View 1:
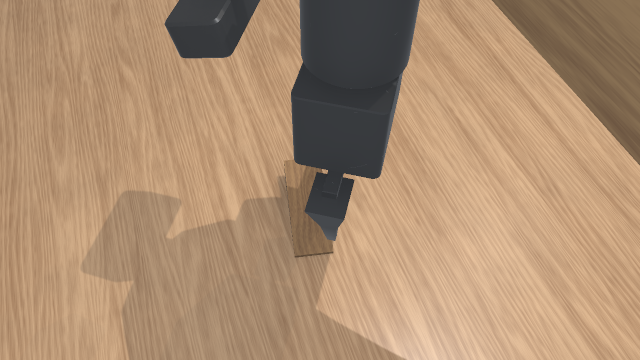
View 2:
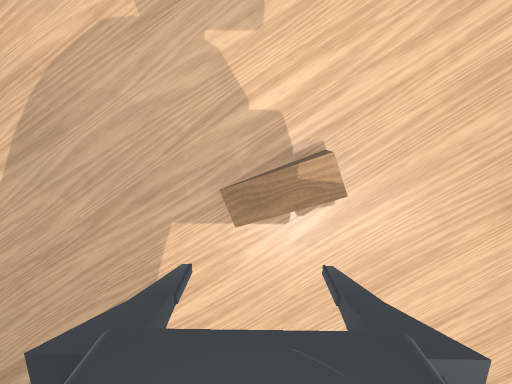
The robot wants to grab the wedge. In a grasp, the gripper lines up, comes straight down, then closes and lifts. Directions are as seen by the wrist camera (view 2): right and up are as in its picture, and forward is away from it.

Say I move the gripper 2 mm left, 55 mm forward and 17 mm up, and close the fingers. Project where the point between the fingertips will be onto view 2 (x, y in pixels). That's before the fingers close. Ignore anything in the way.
(253, 226)

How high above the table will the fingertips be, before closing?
5 mm

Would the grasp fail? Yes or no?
Yes

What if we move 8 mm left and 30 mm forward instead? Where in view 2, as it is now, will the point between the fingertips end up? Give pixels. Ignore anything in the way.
(245, 255)

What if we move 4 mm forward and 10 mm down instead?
(257, 284)
